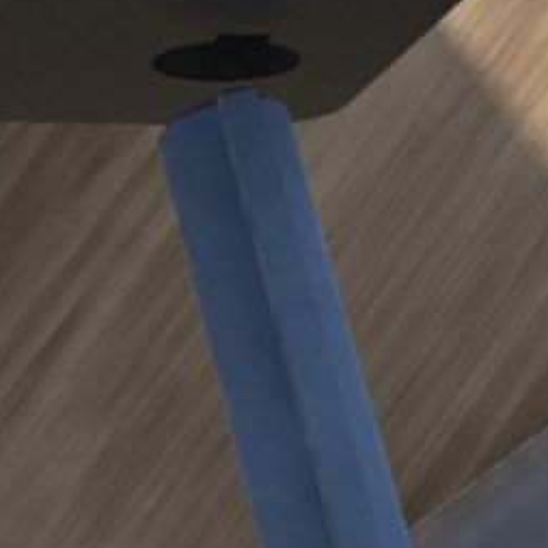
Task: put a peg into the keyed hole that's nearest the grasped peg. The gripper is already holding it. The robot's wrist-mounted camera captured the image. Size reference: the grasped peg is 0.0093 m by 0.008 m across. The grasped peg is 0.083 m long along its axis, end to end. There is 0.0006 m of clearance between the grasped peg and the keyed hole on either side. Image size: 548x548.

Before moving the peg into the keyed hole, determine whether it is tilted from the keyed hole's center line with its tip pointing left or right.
left
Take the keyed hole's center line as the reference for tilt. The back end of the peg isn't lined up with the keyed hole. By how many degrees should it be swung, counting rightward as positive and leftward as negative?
-13°
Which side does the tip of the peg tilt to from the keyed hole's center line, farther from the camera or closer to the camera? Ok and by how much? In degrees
7° farther
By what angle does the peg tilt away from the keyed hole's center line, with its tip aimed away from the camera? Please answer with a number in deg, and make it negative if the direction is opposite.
+7
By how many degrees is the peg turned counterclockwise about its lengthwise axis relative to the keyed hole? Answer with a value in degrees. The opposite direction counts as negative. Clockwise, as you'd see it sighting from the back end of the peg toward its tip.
0
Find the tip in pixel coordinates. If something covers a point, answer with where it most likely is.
(220, 119)
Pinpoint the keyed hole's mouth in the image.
(225, 62)
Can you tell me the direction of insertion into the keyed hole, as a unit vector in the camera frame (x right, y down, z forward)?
[-0.01, -0.98, 0.19]
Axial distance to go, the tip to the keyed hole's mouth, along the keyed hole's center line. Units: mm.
3.7 mm
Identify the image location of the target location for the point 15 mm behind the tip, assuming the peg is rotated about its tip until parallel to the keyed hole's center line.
(226, 370)
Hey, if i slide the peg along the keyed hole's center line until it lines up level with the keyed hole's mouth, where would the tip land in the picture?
(218, 59)
